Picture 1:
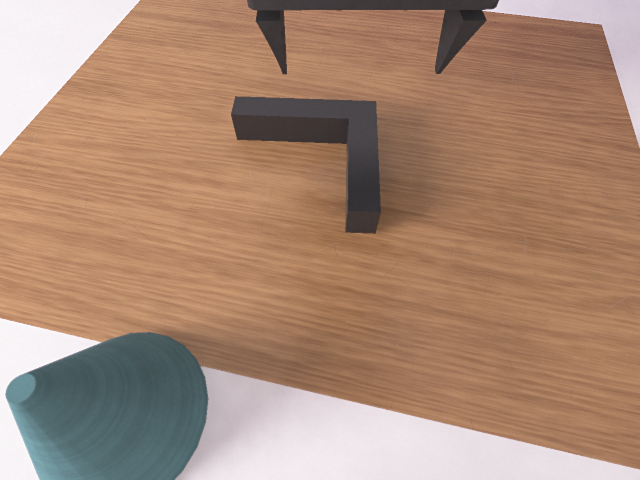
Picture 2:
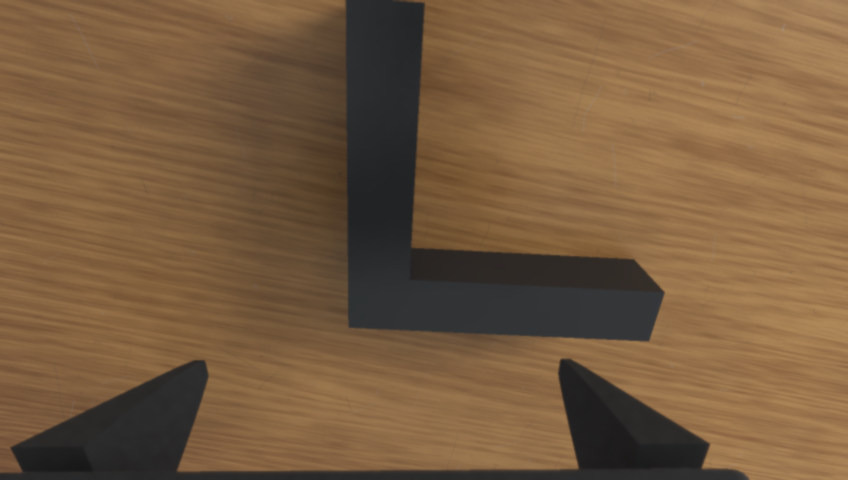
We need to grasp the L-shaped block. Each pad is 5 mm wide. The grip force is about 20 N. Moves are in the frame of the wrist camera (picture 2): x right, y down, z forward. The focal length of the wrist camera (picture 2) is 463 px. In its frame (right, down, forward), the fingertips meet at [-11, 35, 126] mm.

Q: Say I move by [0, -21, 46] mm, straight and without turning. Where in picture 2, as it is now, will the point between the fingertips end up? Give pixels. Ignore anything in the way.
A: [393, 276]

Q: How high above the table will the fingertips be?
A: 1 mm

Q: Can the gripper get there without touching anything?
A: No.
